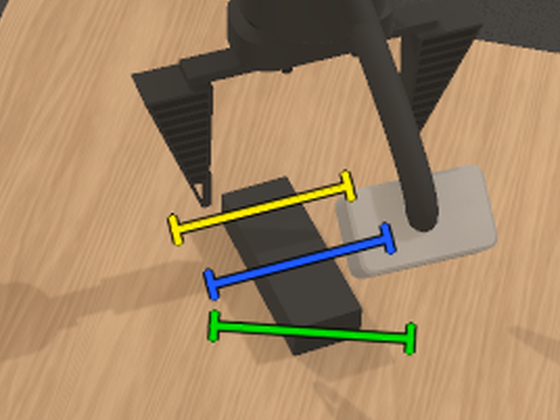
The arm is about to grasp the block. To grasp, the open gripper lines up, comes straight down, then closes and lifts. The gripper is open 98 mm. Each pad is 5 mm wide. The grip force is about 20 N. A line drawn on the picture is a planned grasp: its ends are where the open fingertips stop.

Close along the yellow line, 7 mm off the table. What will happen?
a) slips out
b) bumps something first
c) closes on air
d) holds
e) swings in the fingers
d
